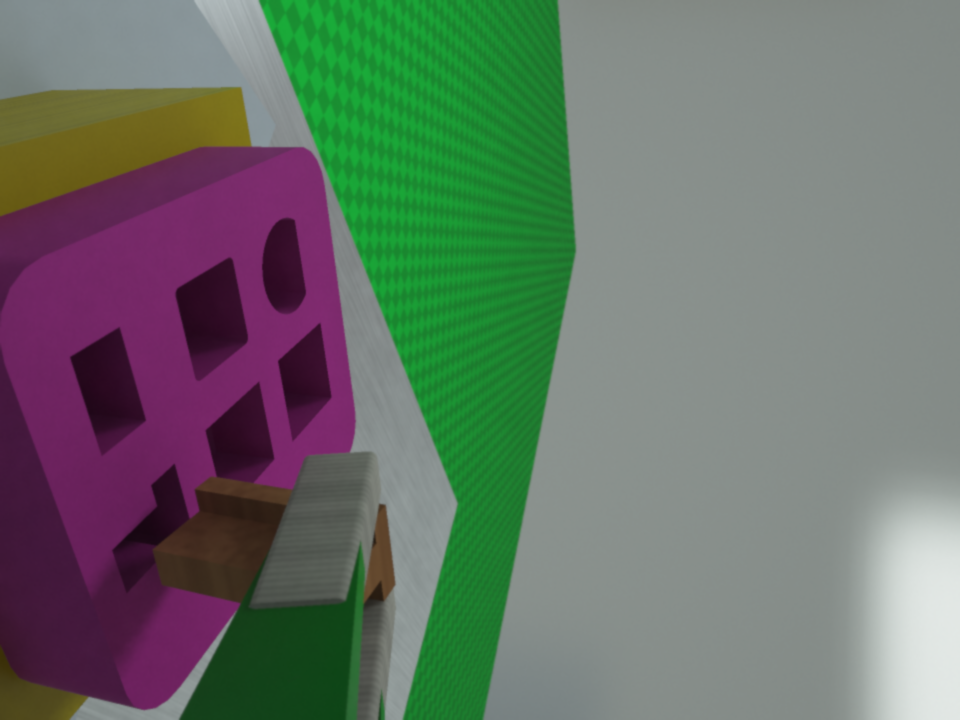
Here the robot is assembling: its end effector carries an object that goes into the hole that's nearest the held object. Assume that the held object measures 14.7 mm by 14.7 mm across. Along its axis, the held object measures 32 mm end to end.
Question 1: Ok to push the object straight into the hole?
Not yet. Swing the object's tail end 5° further from the camera, pivoting on its leading end. Roll it 4° anticlockwise, as seen from its tail end. Shift the object 0.11 cm nearer to the camera. Then slide it straight in.
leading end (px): (189,539)
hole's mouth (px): (154,536)
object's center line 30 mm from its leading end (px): (356,572)
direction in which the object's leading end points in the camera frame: [-0.93, -0.08, 0.35]
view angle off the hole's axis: 54°
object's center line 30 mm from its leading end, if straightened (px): (364,568)
